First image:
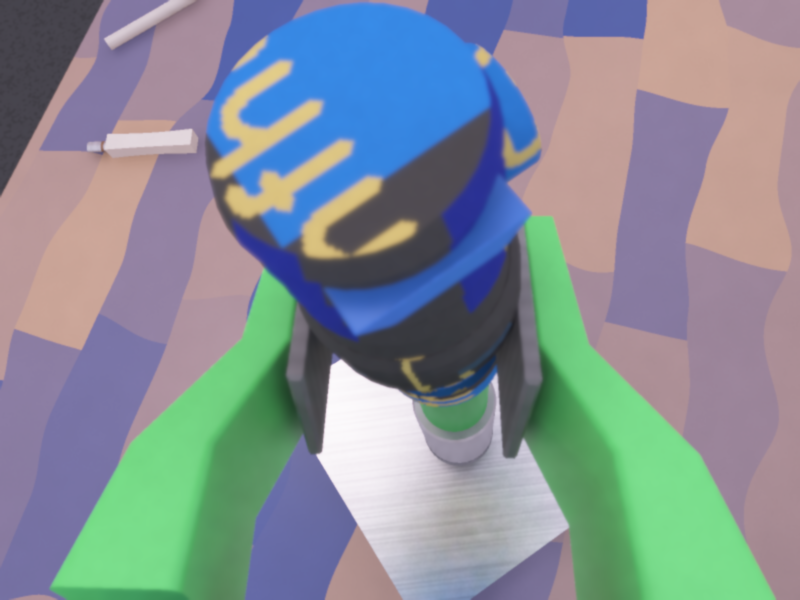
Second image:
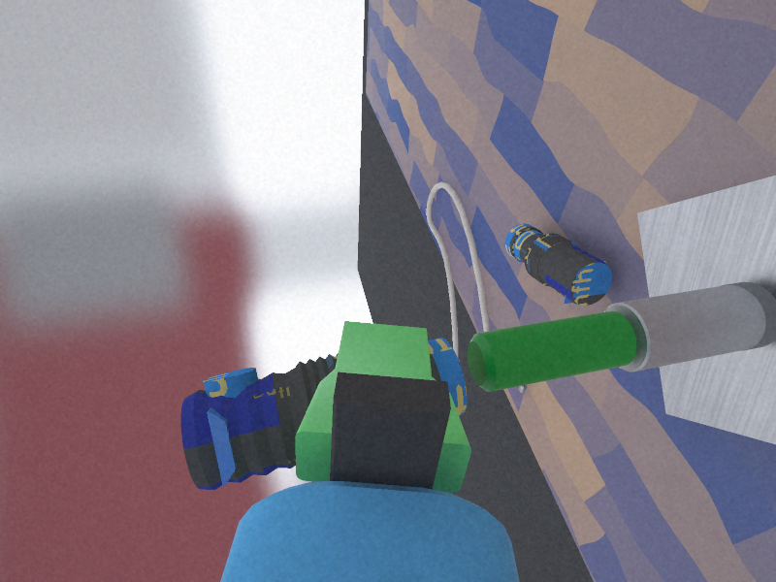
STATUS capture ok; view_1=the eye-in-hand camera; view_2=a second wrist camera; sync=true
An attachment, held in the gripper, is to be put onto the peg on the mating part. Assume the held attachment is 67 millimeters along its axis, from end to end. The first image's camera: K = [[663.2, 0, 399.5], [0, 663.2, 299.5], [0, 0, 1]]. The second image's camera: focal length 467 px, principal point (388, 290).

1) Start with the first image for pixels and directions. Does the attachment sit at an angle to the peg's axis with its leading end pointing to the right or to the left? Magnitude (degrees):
3.8 degrees right
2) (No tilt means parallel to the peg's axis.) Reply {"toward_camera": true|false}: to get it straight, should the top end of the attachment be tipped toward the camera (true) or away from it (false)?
{"toward_camera": false}
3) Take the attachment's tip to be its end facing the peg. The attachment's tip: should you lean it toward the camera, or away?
toward
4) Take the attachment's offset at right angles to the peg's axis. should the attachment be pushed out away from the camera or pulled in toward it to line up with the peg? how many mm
pushed out away from the camera, 2.2 mm
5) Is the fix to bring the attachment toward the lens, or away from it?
Away from the lens, 2.2 mm.
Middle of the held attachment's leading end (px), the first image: (440, 344)
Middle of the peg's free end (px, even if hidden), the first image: (446, 345)
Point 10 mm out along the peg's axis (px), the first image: (443, 328)
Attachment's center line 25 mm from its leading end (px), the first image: (420, 297)
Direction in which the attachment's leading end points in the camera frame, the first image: [0.17, 0.31, 0.93]
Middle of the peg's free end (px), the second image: (476, 363)
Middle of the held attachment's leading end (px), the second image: (451, 375)
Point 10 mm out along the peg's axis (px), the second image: (442, 369)
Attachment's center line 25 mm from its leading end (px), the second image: (361, 398)
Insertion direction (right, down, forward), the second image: [0.97, -0.13, 0.21]
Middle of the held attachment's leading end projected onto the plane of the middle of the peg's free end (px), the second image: (479, 370)
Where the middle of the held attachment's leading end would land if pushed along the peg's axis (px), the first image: (443, 357)
